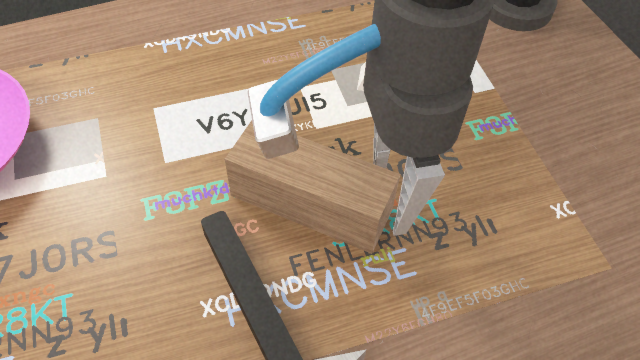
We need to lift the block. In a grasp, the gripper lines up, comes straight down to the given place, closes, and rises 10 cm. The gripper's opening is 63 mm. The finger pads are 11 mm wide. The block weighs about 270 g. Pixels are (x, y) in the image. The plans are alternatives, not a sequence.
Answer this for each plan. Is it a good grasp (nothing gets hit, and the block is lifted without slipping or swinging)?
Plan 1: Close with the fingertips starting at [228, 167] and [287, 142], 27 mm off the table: No
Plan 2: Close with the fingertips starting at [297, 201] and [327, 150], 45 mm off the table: Yes
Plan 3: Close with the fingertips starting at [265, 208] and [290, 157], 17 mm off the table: Yes
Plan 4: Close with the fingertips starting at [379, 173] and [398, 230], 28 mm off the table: No
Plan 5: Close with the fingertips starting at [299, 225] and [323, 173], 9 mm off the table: Yes
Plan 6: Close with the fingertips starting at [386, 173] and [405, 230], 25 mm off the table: No
